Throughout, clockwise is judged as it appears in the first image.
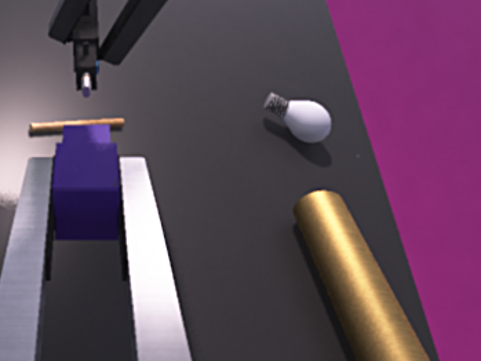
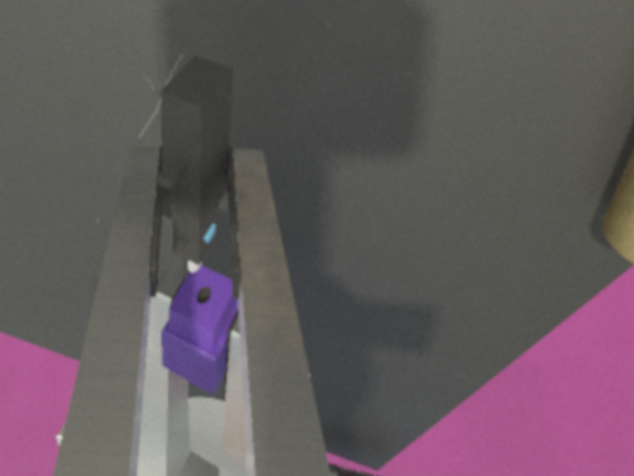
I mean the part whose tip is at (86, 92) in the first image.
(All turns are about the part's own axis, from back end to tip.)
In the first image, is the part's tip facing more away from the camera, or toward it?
toward
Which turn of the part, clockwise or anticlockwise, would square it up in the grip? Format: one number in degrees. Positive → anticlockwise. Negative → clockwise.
-28
